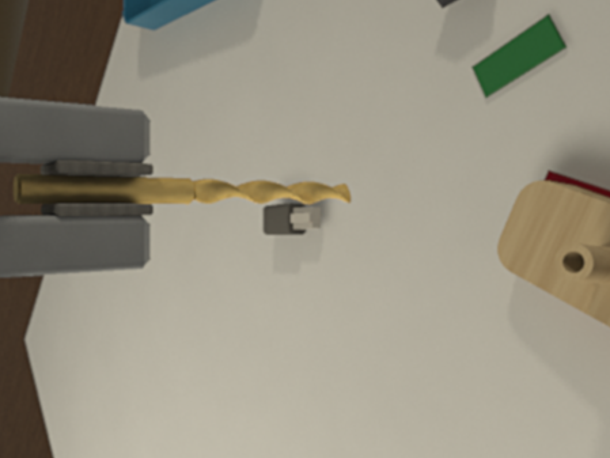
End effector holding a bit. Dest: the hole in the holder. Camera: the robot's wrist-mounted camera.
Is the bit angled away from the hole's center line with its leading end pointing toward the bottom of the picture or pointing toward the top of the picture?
up
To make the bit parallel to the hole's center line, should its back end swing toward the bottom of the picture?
no
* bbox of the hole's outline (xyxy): [562, 251, 584, 273]
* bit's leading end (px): (346, 193)
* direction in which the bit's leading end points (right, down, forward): [0.88, 0.00, 0.48]
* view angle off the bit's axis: 47°
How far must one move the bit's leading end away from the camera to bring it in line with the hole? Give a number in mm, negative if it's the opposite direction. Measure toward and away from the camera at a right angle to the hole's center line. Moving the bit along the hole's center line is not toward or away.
-5
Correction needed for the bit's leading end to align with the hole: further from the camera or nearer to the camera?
nearer
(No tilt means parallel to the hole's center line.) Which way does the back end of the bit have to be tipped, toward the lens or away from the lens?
Away from the lens
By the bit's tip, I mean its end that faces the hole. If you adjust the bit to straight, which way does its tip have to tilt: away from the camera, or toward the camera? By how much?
Toward the camera, 4 degrees
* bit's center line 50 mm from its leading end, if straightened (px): (151, 166)
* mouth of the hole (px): (573, 262)
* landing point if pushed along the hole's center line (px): (561, 223)
